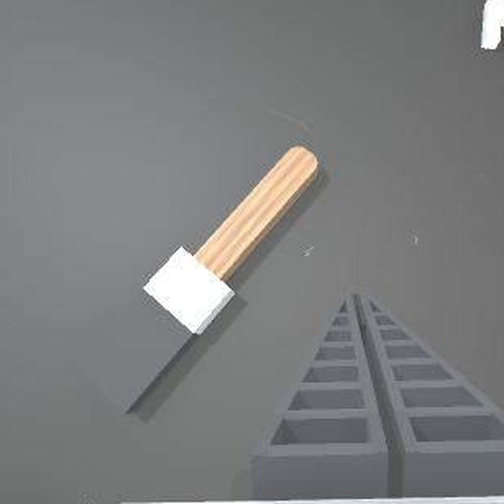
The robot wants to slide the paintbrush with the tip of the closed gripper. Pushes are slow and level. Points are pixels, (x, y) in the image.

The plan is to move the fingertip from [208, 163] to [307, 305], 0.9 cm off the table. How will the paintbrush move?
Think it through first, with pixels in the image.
In the image, it goes mostly down.
The center of mass is at [203, 275].
The push's line passes right of the center of mass.
Pushing down, right of the center of mass, turns it clockwise.
Answer: It slides, and turns clockwise by about 50° (seen from above).
